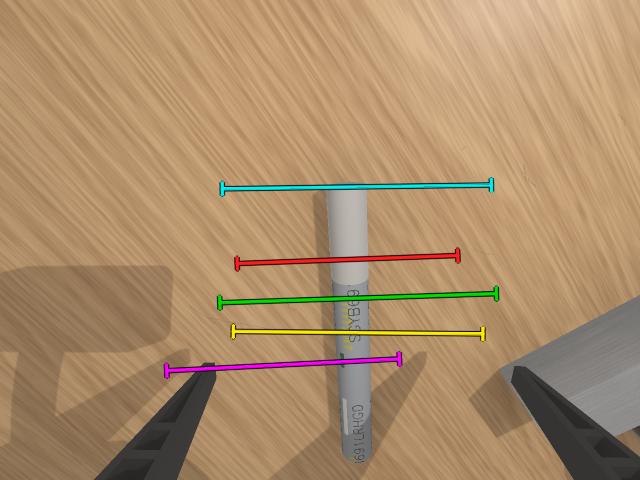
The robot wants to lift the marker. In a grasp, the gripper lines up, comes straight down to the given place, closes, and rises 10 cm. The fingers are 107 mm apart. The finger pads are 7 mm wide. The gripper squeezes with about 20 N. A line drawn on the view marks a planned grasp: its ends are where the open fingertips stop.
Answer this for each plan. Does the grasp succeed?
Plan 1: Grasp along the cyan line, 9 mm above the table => Yes
